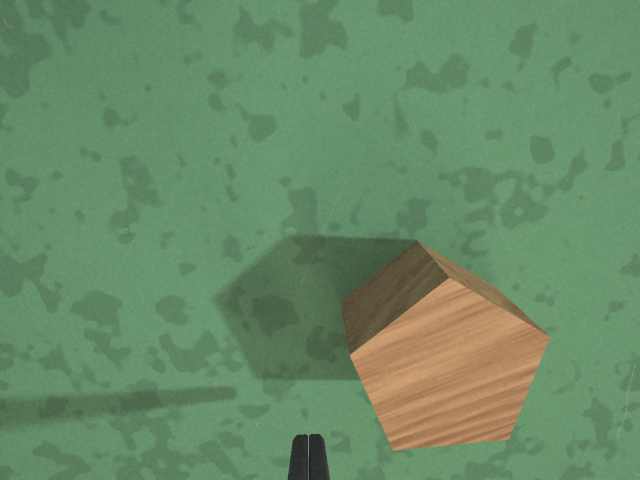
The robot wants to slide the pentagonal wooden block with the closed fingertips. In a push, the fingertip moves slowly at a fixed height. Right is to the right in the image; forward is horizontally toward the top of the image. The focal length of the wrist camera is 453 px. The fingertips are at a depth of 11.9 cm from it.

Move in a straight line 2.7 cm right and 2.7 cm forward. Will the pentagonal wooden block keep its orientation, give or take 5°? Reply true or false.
false

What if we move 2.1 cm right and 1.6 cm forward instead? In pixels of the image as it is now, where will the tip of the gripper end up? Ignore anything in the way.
(389, 383)

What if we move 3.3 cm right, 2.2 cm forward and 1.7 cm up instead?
(462, 404)

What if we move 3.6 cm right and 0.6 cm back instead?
(441, 456)
